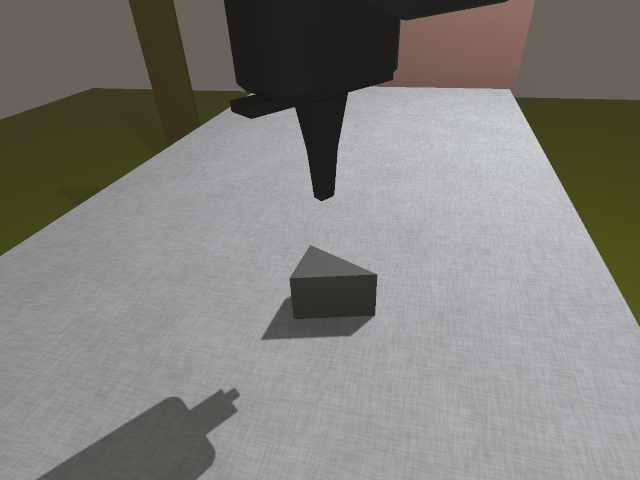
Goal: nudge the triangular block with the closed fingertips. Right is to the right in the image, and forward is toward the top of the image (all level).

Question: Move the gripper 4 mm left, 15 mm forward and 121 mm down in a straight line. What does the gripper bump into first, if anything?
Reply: The triangular block
